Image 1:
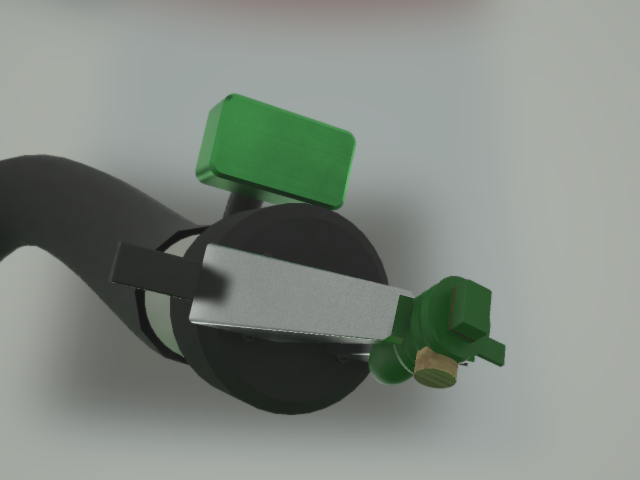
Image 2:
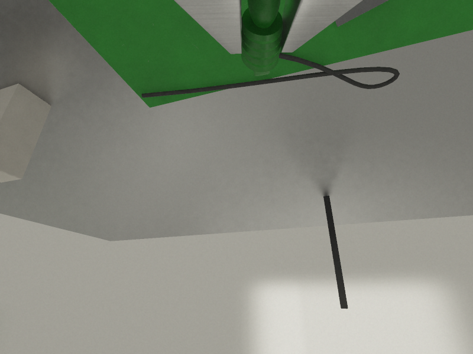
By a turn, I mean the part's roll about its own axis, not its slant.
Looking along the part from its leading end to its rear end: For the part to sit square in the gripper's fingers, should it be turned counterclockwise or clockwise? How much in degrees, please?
counterclockwise, 11°
